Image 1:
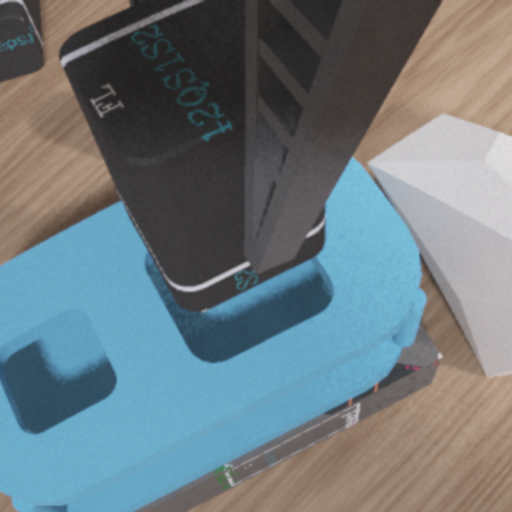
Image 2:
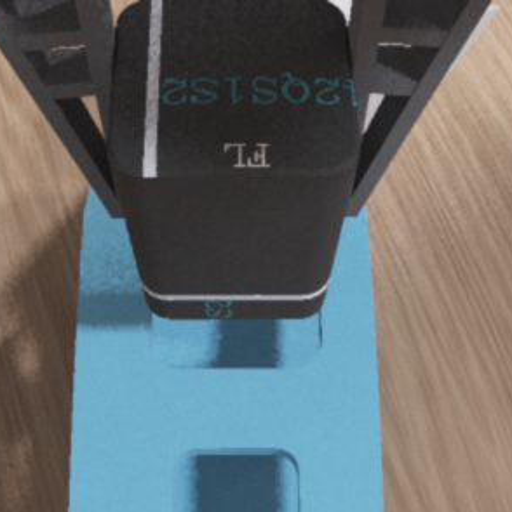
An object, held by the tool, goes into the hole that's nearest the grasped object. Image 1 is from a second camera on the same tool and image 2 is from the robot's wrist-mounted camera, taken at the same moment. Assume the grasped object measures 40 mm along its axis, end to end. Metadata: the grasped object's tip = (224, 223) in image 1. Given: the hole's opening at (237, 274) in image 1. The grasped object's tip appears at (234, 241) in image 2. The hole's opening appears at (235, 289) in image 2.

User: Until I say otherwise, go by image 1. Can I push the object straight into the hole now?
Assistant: Yes. It's lined up and straight, so guide it straight in.
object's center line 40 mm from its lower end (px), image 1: (185, 57)
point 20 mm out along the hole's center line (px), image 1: (224, 217)
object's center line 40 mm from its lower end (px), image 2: (232, 76)
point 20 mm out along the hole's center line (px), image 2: (234, 235)
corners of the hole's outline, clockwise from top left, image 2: (152, 217), (316, 216), (323, 368), (148, 369)
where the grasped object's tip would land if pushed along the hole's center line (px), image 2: (235, 290)
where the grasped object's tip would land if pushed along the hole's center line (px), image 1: (235, 274)

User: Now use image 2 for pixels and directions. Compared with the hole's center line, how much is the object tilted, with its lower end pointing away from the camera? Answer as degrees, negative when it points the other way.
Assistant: 0
